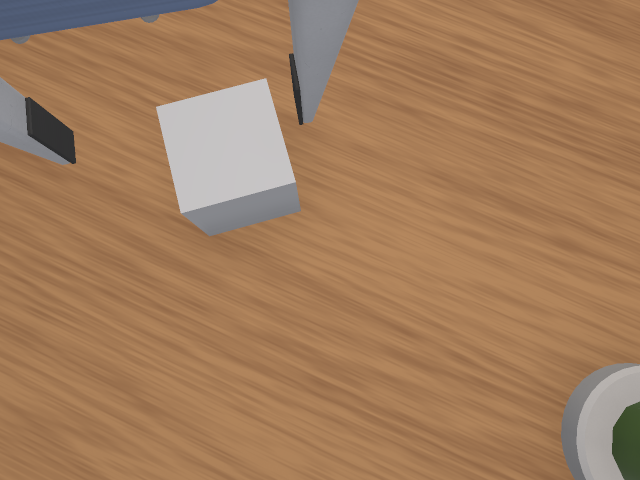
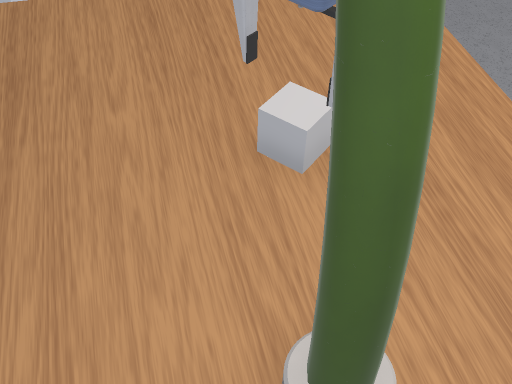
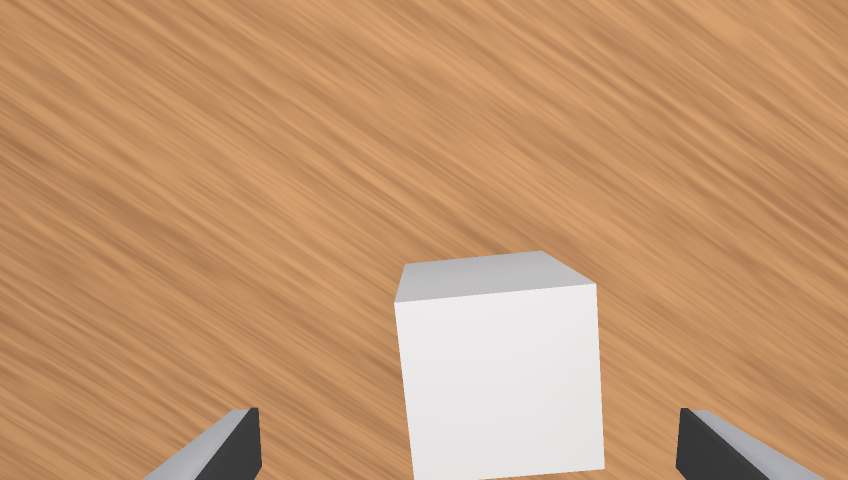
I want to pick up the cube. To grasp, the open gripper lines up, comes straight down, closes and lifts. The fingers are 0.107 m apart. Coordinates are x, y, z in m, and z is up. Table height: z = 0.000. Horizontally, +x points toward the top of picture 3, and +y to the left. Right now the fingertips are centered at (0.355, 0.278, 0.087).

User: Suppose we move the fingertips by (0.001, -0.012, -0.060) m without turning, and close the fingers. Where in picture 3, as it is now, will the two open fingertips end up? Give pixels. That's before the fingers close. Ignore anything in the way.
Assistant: (349, 344) and (618, 344)

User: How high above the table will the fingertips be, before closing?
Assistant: 0.027 m

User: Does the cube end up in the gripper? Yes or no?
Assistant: Yes

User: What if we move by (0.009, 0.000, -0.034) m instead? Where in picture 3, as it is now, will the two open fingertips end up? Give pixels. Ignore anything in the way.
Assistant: (299, 349) and (619, 349)

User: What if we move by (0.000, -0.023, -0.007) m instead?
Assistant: (353, 421) and (744, 421)

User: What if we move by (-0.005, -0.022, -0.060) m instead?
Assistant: (374, 358) and (642, 358)
